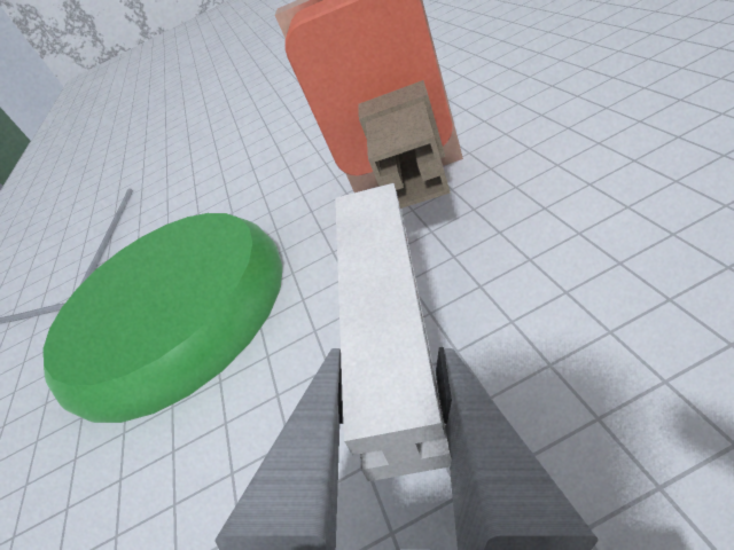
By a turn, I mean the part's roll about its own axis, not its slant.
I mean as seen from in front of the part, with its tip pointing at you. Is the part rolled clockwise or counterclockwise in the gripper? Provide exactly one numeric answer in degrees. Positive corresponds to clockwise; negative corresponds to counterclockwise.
14
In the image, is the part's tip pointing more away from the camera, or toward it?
away
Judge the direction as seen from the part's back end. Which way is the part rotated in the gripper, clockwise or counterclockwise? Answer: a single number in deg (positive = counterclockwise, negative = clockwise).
14
